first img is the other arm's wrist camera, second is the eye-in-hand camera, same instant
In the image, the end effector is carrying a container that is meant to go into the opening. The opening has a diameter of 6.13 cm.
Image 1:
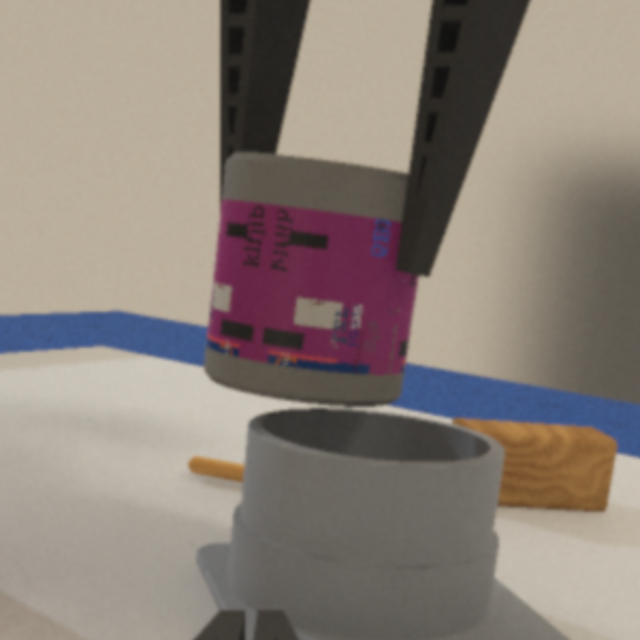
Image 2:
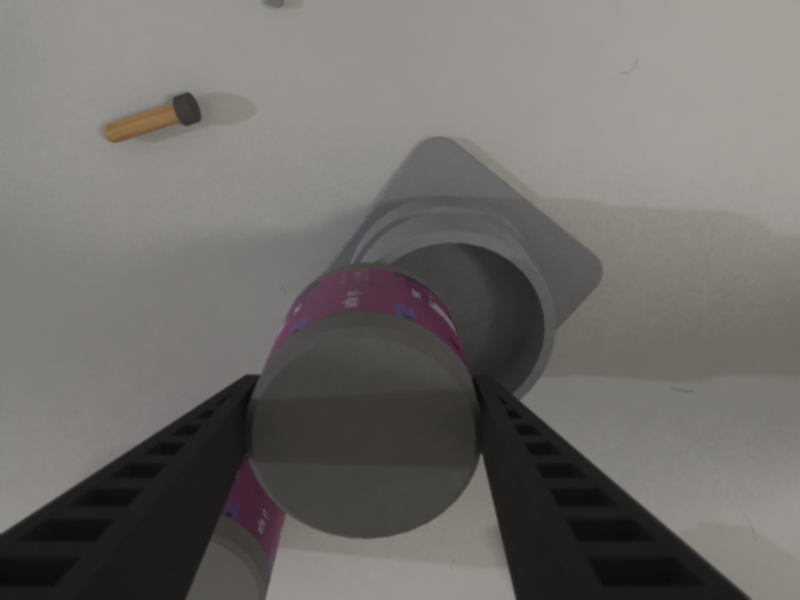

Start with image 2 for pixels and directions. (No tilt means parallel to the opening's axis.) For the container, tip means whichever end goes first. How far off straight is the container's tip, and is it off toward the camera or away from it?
2°, away from the camera

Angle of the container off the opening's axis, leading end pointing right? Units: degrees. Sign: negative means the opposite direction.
-1

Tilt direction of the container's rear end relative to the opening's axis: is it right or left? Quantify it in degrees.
right, 1°
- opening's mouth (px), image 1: [375, 433]
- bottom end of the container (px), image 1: [301, 388]
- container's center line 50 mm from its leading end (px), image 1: [325, 205]
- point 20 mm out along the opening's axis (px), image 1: [384, 359]
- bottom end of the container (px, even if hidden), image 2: [370, 346]
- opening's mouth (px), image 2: [450, 334]
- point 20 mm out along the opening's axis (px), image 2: [455, 360]
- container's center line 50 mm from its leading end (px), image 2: [365, 422]
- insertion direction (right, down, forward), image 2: [0.00, -0.34, 0.94]
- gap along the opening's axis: 7.8 mm
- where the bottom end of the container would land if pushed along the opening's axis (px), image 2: [371, 336]
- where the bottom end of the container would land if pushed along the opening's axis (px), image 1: [298, 416]

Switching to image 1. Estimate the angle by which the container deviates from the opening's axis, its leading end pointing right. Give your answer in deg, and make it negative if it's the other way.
-2

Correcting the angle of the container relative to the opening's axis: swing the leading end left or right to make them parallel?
right
